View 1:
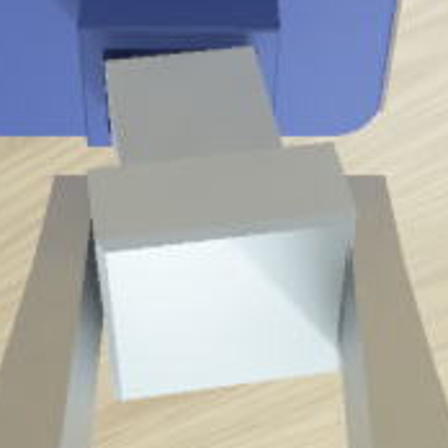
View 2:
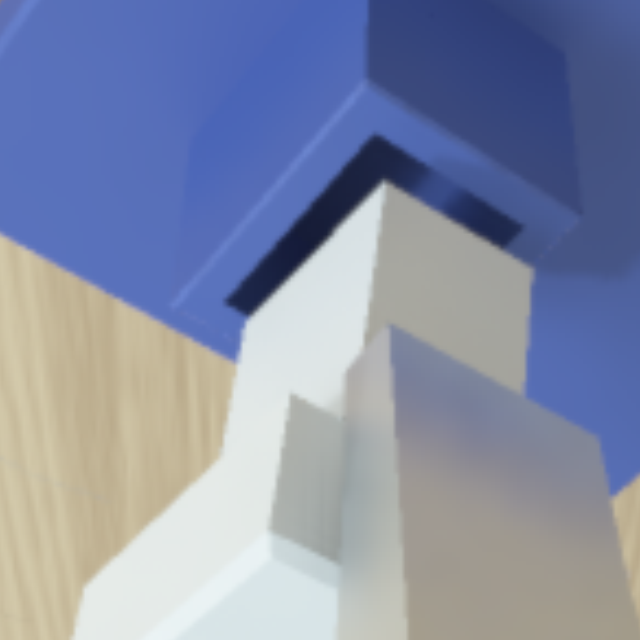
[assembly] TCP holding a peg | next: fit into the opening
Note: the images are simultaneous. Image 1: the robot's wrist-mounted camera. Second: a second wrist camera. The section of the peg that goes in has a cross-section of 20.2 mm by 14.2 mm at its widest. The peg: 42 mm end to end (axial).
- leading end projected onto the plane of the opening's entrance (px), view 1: [179, 82]
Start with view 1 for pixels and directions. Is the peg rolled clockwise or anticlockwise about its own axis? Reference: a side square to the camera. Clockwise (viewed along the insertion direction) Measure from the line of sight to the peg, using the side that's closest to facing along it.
clockwise
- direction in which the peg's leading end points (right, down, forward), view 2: [0.10, -0.79, 0.60]
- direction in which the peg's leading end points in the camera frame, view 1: [-0.17, -0.71, 0.68]
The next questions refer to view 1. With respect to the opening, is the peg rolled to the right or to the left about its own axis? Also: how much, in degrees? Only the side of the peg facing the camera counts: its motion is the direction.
left, 1°
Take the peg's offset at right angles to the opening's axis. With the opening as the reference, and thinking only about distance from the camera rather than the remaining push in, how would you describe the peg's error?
Closer to the camera than the target
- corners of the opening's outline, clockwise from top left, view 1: [102, 48], [255, 49], [251, 132], [108, 131]
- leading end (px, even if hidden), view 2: [386, 286]
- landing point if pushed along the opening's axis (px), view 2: [386, 275]
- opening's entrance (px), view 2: [371, 265]
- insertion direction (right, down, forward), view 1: [-0.03, -0.71, 0.70]
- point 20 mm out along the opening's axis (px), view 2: [368, 434]
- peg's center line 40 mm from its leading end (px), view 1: [226, 305]
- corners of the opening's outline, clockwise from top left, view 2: [374, 131], [525, 227], [368, 384], [223, 302]
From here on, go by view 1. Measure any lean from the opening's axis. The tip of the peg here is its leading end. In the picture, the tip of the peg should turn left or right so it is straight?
right
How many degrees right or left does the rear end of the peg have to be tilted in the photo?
8° left.
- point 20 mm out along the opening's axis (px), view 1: [179, 189]
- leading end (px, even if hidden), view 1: [179, 89]
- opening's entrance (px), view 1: [179, 91]
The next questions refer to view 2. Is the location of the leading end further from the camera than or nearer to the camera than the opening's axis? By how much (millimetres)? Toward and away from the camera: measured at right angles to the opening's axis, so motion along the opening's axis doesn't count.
further, 1.0 mm
